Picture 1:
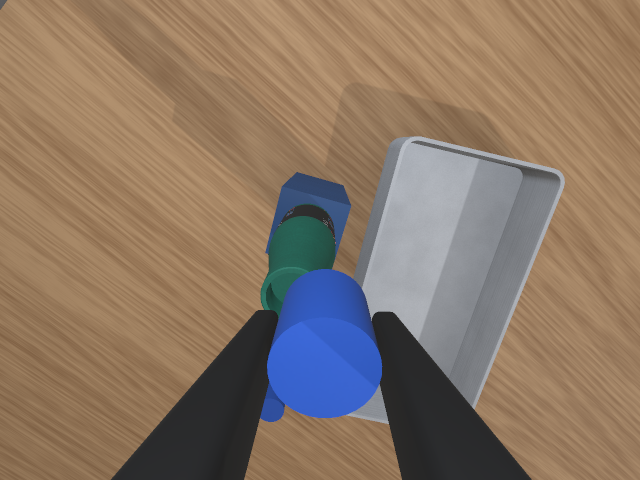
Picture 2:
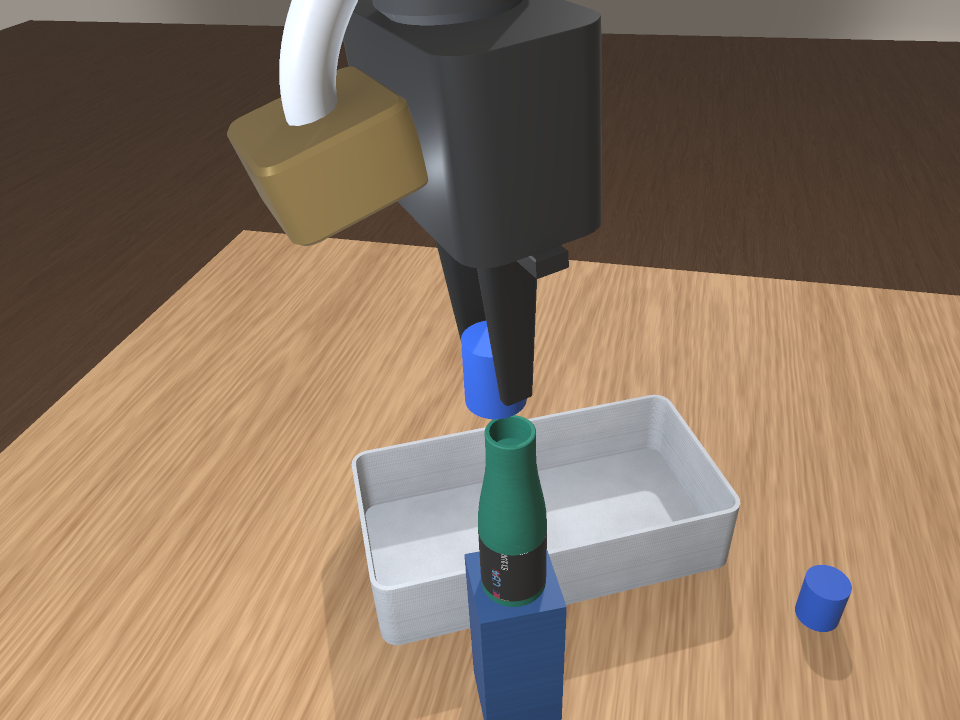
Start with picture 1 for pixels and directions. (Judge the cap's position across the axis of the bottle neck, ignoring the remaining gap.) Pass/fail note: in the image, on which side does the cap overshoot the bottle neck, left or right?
Right

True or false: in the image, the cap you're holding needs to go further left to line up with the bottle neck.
True

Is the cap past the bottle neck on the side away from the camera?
No

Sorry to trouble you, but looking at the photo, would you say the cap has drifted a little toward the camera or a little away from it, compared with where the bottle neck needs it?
toward
